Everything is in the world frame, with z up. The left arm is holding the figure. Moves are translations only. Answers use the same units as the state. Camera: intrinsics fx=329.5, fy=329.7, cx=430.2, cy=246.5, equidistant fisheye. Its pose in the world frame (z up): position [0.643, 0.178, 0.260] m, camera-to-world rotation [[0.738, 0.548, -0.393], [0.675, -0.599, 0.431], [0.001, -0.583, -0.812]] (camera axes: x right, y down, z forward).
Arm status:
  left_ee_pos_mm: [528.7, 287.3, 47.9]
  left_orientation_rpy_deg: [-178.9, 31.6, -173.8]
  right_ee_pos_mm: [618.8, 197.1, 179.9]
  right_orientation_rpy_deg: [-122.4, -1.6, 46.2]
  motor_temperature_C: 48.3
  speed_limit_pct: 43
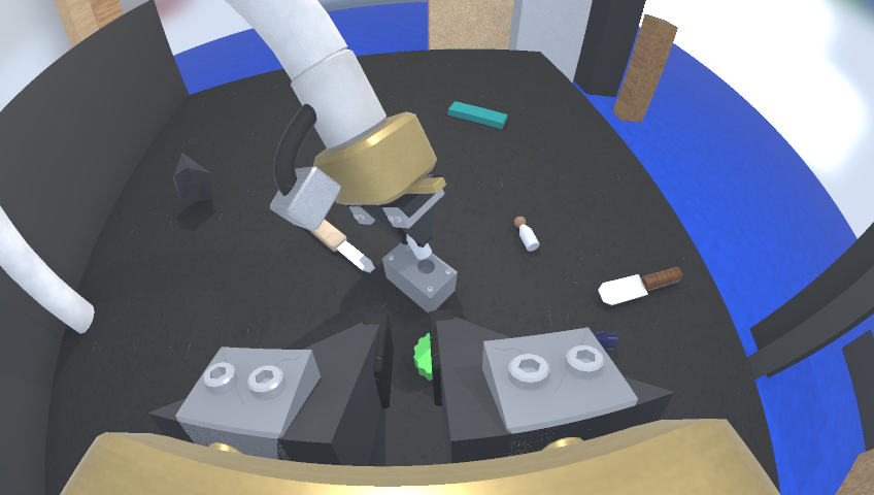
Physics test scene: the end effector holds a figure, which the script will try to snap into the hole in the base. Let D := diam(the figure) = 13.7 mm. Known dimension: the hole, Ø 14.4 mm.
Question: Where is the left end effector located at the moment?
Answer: [528.7, 287.3, 47.9]

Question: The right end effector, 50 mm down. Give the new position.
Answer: [618.8, 197.1, 129.9]
